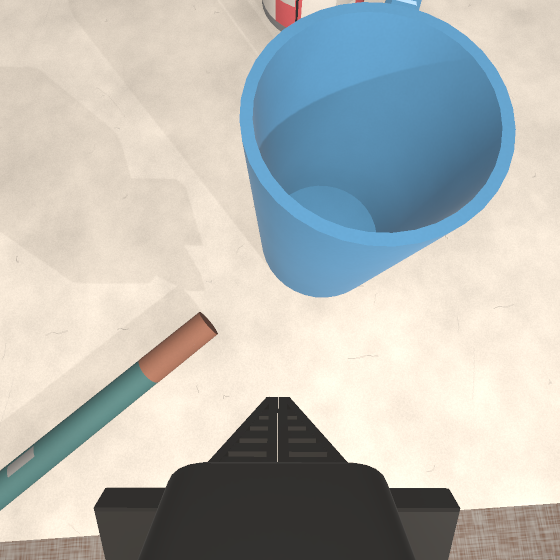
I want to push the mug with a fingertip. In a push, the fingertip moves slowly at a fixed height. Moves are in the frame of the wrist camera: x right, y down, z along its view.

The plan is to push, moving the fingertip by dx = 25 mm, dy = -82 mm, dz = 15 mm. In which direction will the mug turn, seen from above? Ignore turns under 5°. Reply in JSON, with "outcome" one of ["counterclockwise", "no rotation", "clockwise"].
{"outcome": "no rotation"}
